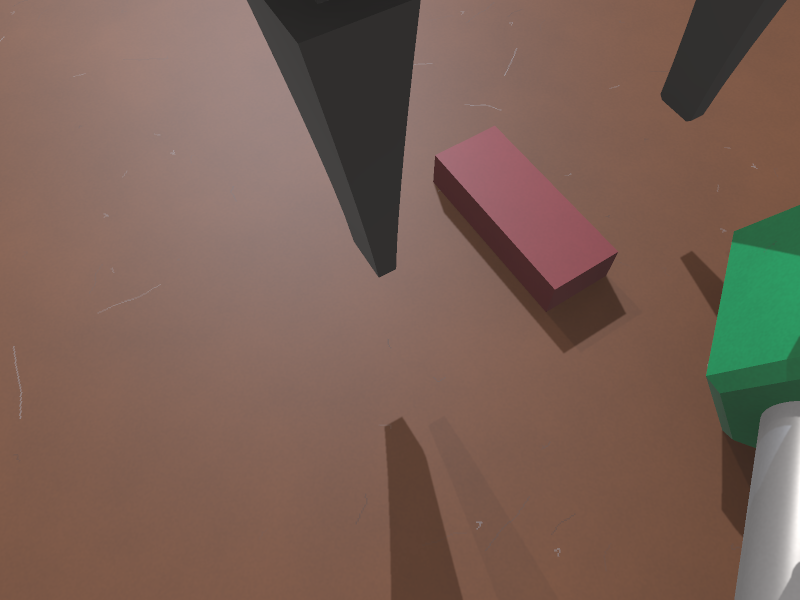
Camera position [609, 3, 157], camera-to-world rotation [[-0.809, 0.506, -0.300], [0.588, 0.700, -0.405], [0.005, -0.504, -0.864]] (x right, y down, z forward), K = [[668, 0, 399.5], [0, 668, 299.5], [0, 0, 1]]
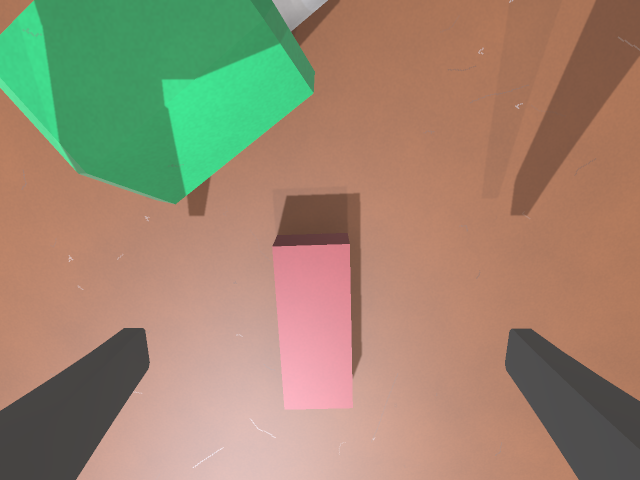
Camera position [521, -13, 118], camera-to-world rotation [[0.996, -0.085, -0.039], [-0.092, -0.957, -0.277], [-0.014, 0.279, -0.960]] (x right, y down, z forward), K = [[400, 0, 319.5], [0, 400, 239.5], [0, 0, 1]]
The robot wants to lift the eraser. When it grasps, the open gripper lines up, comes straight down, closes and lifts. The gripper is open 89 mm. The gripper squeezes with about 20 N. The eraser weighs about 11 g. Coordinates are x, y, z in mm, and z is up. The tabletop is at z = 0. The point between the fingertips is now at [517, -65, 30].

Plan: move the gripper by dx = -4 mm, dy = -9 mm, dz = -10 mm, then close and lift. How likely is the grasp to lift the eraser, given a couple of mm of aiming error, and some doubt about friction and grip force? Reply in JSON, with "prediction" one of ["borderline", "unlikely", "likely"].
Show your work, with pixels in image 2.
Open fingertips: [156, 358] and [476, 359]
Their height above the table: 20 mm
Way in: clear.
Between the pads: nothing. They close 9 mm short of it.
Answer: {"prediction": "unlikely"}
